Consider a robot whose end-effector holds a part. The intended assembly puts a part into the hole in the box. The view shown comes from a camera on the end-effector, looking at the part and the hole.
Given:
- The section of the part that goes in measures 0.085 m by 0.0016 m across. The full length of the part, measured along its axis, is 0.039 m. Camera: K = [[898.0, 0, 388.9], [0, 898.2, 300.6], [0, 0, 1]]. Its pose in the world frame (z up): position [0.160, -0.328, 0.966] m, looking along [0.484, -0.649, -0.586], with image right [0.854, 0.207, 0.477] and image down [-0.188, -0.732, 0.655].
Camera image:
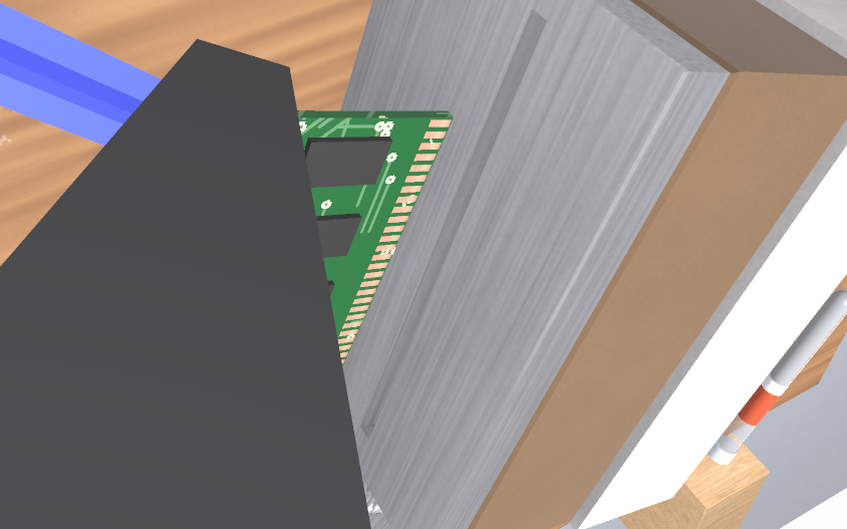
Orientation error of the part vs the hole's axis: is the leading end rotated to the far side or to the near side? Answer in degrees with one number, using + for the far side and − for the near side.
0
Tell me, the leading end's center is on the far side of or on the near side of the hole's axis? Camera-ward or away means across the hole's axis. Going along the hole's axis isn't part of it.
Far side
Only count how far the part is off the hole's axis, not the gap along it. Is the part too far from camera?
Yes
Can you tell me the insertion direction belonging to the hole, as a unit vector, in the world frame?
[0.99, -0.10, 0.00]
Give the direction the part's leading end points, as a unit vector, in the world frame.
[0.99, -0.10, 0.00]
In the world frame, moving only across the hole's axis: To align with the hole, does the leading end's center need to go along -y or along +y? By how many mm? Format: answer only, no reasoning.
+y, 15.1 mm
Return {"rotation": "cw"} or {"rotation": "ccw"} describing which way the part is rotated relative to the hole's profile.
{"rotation": "cw"}
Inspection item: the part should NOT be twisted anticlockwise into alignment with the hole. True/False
False
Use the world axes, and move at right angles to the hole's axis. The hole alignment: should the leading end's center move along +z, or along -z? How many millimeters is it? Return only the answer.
+z, 3.9 mm
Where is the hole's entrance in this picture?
(436, 260)
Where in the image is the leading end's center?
(361, 317)
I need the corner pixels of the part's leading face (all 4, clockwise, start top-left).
(444, 122), (449, 129), (302, 458), (299, 452)
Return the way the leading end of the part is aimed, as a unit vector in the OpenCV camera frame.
[0.83, -0.11, 0.55]
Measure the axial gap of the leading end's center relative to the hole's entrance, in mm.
7.7 mm
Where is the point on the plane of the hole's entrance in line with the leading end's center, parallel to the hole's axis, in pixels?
(398, 312)
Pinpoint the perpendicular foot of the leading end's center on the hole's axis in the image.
(398, 264)
